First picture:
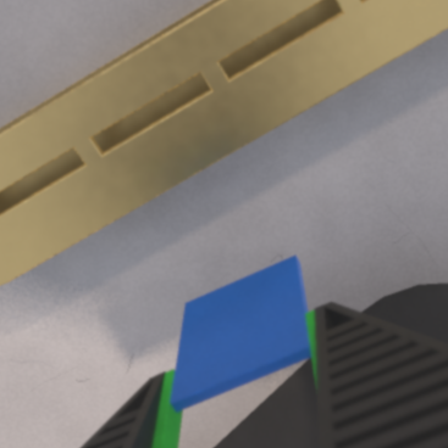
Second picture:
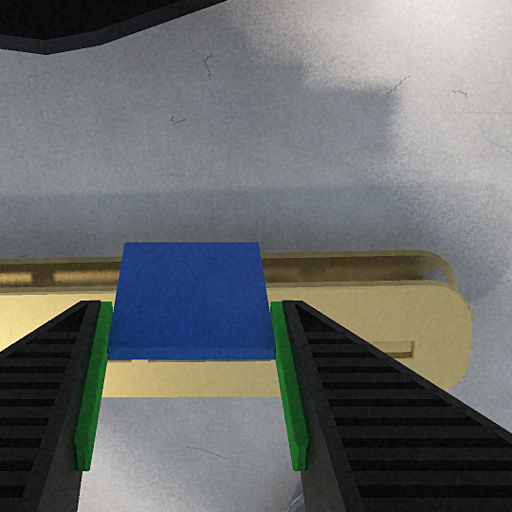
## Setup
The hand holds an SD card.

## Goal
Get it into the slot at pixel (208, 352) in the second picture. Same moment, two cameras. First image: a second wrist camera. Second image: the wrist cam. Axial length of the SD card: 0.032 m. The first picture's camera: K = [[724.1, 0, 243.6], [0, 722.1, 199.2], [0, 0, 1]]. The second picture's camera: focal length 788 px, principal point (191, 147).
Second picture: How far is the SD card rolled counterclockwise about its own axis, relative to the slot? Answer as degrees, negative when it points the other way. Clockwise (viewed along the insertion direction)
-3.9
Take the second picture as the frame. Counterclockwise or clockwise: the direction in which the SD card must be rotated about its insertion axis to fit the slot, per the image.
counterclockwise
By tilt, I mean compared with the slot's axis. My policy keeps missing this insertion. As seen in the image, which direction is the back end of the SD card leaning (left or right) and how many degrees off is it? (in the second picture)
Right, 4.3 degrees
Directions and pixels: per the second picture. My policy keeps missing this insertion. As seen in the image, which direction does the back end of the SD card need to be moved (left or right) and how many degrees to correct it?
Left, 4.3 degrees
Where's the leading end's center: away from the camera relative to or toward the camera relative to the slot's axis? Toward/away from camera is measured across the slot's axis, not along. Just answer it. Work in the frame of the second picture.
Toward
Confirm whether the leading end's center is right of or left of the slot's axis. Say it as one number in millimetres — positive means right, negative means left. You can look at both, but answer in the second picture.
-5.7
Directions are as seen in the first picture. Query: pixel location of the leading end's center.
(242, 282)
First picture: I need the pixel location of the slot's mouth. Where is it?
(150, 114)
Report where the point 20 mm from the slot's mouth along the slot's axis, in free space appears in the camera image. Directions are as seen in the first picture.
(144, 139)
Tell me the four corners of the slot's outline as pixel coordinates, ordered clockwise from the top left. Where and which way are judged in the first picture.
(90, 138), (200, 72), (211, 90), (101, 155)
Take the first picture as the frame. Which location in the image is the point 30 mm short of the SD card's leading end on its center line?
(241, 372)
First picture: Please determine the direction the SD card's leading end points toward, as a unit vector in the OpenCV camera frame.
[0.00, -0.36, 0.93]
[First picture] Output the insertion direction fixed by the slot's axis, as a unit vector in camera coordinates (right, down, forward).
[-0.07, -0.33, 0.94]
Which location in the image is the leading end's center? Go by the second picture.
(191, 246)
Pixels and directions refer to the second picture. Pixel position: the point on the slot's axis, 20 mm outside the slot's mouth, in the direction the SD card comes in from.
(202, 415)
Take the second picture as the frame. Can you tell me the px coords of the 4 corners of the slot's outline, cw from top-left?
(147, 345), (268, 343), (269, 360), (149, 361)
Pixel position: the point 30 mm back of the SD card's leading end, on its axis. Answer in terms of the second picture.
(191, 346)
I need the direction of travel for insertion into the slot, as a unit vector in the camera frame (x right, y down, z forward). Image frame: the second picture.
[0.08, -0.36, 0.93]
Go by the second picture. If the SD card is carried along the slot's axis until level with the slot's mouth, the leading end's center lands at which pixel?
(197, 207)
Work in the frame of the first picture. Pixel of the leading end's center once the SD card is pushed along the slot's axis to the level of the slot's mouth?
(237, 249)
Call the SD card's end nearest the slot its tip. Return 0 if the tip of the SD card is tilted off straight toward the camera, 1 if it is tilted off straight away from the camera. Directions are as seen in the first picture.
0
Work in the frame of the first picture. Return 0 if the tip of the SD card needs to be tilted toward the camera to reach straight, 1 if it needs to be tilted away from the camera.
1
